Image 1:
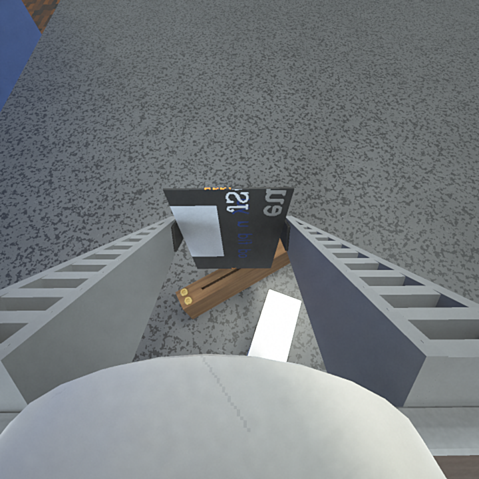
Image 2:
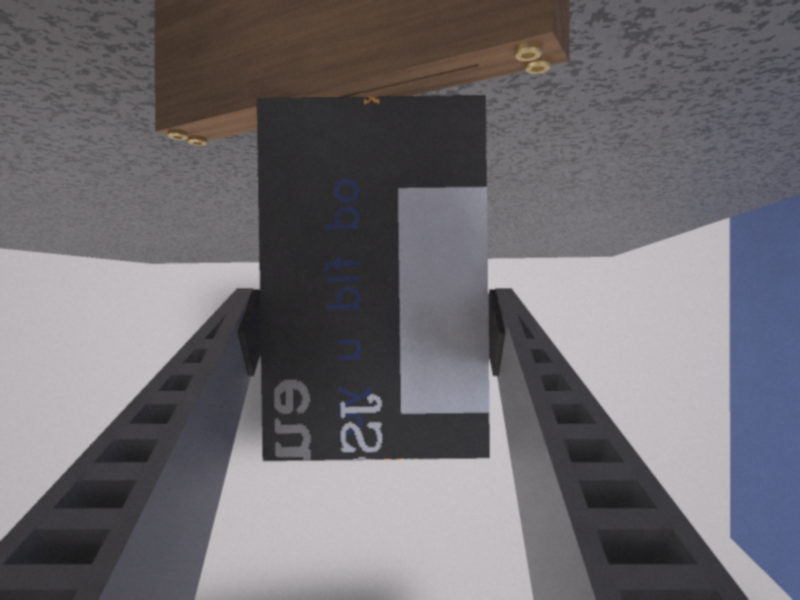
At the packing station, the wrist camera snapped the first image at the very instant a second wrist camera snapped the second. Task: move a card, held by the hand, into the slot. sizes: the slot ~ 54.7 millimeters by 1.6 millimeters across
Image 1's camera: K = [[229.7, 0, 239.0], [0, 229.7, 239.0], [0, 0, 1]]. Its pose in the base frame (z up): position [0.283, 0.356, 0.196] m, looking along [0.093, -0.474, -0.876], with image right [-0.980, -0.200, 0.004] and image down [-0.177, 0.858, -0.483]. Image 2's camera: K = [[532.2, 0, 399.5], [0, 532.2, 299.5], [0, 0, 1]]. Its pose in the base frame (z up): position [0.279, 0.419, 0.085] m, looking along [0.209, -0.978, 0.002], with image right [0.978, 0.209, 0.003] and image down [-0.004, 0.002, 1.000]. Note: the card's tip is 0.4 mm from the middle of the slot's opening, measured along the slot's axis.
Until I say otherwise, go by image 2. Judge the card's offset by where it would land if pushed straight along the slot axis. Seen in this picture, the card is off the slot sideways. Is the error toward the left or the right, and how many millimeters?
Toward the right, 0.9 mm
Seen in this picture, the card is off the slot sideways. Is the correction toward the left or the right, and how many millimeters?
Toward the left, 0.9 mm
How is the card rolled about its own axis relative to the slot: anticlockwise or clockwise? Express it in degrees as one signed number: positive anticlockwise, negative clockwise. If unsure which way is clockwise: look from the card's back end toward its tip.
-29.9
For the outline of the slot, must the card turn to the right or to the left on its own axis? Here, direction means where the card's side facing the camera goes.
left
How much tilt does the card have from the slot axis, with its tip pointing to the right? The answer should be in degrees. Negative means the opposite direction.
-0.6
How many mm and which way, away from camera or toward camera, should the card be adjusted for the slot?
1.4 mm toward the camera.
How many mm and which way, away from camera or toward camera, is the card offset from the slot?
1.4 mm away from the camera.
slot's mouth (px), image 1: x=235, y=270
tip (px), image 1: x=234, y=268
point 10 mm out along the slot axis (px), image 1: x=235, y=264
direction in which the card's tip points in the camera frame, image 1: [0.01, 0.49, 0.87]
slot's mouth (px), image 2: x=367, y=92
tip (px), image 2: x=371, y=96
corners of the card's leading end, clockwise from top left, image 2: x=262, y=97, x=480, y=94, x=479, y=96, x=263, y=98
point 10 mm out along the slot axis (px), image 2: x=367, y=135
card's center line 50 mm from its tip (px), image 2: x=374, y=308
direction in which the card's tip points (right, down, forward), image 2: [-0.01, -1.00, -0.01]
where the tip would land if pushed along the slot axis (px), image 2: x=371, y=94
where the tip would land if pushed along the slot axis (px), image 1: x=234, y=268
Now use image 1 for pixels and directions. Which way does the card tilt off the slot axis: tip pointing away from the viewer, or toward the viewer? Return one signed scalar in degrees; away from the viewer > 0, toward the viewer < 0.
-0.5
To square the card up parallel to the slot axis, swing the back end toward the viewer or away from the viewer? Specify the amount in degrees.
toward, 0.5°
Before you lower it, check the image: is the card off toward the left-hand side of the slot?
Yes
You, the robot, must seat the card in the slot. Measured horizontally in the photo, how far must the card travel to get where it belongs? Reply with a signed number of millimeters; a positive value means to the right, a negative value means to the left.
+0.8 mm
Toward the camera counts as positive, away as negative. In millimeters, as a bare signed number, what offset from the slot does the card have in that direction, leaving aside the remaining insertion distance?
-1.4
